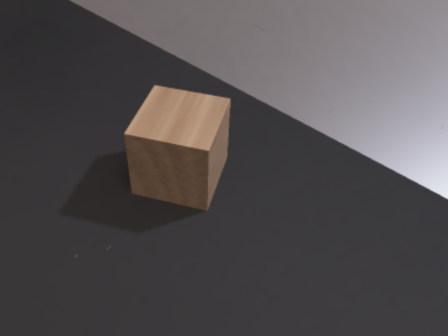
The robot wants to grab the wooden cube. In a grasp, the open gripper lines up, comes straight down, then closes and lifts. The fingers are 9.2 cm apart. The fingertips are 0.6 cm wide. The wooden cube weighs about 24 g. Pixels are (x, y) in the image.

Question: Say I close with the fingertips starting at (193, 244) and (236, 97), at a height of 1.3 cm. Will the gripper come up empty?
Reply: No.
